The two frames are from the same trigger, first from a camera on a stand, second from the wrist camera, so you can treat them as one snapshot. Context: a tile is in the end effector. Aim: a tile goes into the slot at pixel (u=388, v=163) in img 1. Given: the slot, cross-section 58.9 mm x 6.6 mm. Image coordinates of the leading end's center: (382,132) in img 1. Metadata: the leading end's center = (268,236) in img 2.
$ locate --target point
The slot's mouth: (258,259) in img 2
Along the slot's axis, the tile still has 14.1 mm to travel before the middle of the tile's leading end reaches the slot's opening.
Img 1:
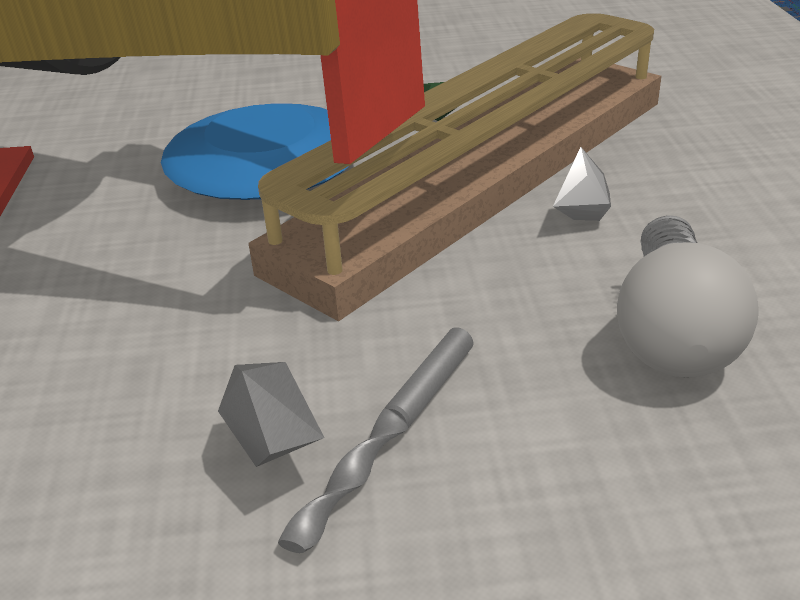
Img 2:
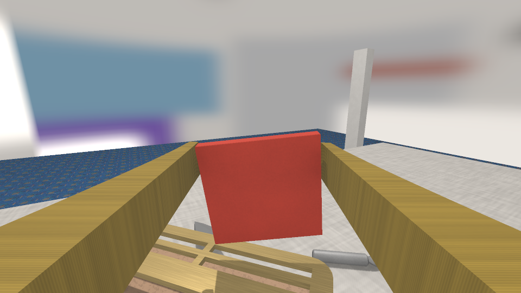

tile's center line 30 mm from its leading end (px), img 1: (373,38)
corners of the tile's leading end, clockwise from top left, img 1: (333,163), (410,106), (425,106), (350,164)
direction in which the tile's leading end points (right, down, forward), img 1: [0.08, 0.88, 0.48]
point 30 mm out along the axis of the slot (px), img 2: (258,211)
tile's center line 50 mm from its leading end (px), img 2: (258,151)
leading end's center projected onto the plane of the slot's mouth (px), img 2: (267,257)
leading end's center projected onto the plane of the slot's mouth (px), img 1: (385,171)
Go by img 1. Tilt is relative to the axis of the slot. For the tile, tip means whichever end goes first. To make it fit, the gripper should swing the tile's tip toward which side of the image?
Left
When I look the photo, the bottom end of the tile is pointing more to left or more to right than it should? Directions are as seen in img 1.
right
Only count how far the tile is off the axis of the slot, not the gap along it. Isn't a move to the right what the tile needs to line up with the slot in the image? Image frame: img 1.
Yes
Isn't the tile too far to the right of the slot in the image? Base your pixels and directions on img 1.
No
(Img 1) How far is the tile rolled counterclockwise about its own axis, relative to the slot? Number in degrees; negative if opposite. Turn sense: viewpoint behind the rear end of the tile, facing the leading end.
18
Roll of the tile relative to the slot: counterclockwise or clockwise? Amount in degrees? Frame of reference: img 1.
counterclockwise, 18 degrees
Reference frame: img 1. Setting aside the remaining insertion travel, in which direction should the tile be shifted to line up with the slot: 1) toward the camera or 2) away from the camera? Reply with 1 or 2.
2
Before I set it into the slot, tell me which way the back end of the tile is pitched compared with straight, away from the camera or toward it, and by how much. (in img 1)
Away from the camera by 8°
